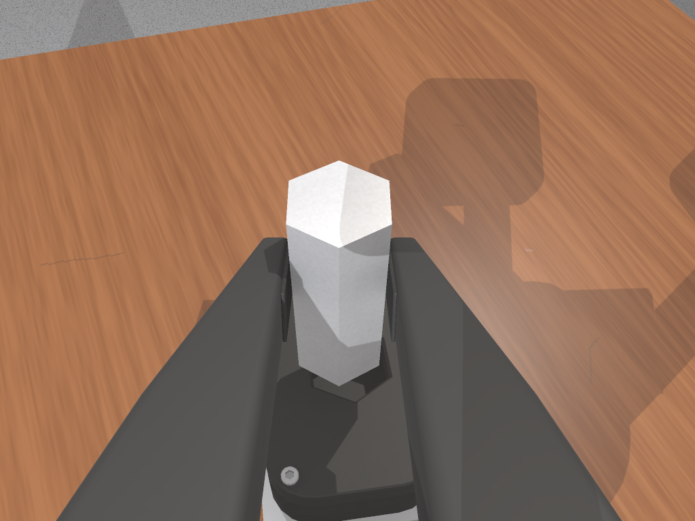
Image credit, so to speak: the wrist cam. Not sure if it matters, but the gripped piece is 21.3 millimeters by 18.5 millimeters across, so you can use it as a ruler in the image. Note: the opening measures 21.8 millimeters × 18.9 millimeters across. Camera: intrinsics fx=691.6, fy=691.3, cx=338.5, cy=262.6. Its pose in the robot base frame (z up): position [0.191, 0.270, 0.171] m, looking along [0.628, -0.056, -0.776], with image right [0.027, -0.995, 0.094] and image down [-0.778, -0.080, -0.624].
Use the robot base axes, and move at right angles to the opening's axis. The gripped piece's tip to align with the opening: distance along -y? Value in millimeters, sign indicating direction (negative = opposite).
2.3

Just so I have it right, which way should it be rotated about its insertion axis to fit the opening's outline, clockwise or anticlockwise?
Anticlockwise

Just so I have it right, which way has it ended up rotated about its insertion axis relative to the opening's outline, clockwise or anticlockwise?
Clockwise

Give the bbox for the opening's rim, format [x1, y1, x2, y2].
[309, 327, 388, 398]

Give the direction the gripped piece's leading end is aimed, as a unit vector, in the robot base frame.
[0.02, -0.09, -1.00]

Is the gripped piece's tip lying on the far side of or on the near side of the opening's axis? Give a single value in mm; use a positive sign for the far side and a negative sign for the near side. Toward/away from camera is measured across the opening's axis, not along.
-2.6

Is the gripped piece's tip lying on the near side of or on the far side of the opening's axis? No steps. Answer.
near side

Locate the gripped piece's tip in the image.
(339, 345)

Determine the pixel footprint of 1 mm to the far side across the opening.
3.5

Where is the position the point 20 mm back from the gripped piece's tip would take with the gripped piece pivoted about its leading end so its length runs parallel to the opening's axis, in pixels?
(339, 296)

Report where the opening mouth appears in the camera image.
(348, 361)

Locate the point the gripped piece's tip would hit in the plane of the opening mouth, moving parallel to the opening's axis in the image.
(339, 370)

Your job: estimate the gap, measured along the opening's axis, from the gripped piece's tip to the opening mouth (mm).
11.9

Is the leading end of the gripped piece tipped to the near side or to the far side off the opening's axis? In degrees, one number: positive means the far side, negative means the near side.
0

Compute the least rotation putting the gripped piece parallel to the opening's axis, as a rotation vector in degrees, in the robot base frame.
[0, 0, 0]
